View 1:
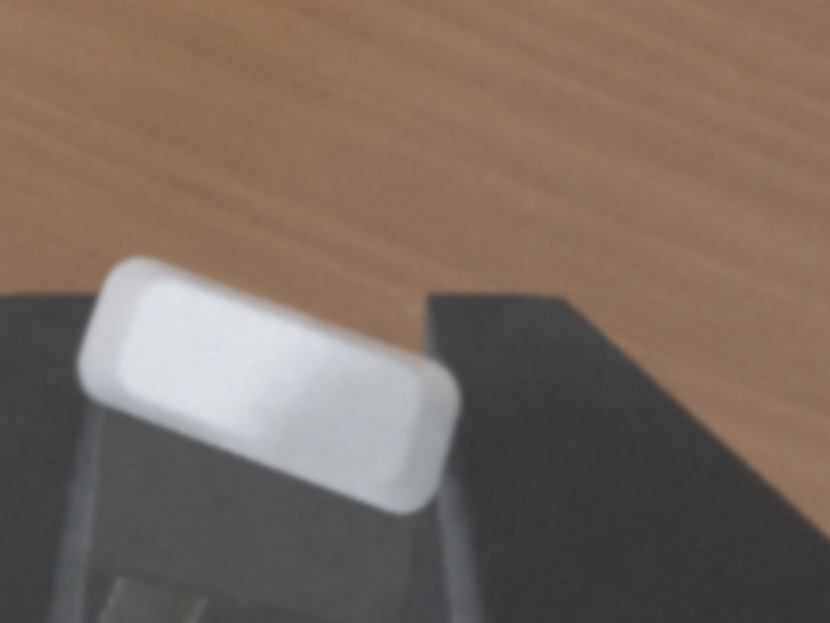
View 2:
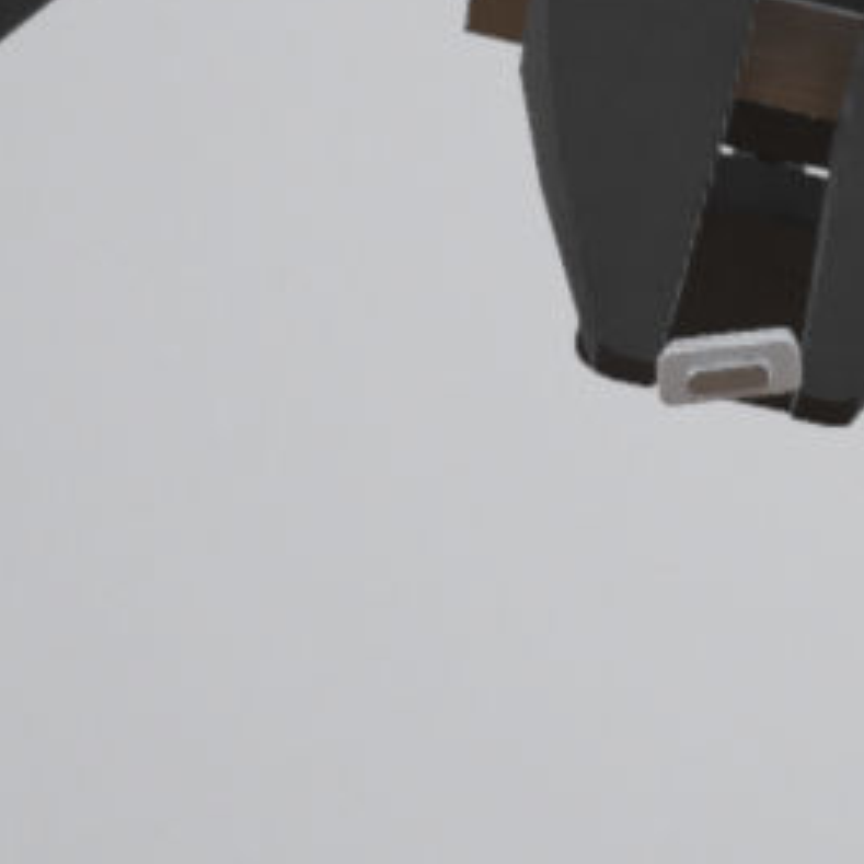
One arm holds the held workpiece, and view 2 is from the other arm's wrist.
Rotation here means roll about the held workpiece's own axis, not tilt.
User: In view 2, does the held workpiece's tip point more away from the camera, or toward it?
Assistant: toward
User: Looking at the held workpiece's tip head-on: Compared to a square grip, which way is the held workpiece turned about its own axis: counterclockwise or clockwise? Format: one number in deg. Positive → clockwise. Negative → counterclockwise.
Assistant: -19
